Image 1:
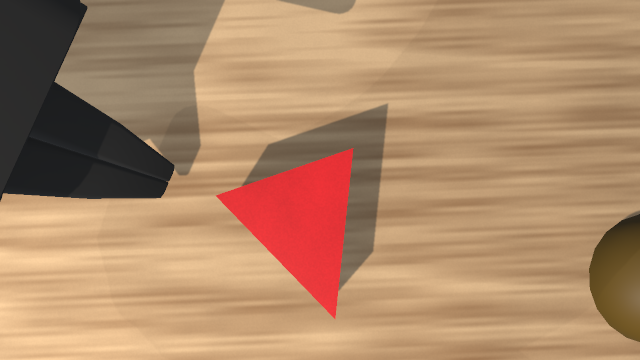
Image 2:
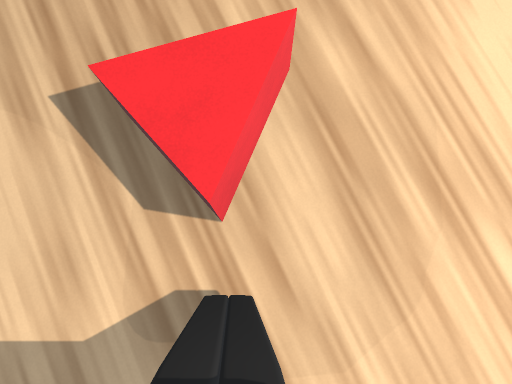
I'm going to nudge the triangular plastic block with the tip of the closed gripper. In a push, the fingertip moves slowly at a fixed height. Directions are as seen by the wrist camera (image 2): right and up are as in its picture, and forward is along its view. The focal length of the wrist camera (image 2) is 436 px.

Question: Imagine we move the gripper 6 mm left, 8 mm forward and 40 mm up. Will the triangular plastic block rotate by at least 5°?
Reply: No.
